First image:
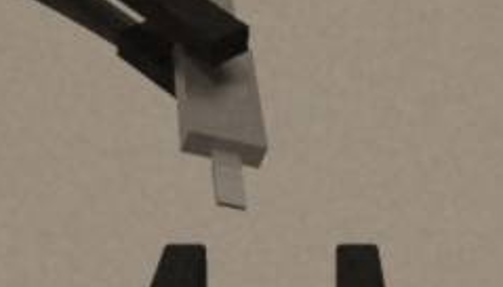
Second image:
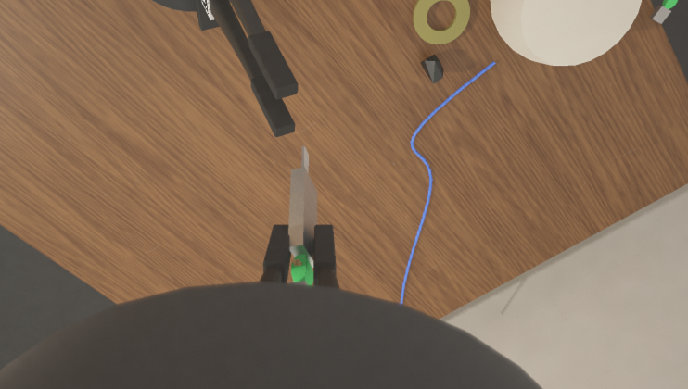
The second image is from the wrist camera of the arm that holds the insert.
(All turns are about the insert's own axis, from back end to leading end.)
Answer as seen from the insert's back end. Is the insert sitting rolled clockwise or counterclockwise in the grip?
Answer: Counterclockwise
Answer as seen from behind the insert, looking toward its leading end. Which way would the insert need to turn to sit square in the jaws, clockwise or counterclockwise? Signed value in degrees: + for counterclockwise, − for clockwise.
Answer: -16.5
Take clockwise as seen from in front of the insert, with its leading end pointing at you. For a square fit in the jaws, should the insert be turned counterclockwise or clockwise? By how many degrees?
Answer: 16.5° counterclockwise
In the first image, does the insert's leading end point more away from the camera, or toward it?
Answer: Toward
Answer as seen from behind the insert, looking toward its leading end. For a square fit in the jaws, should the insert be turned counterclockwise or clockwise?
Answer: Clockwise
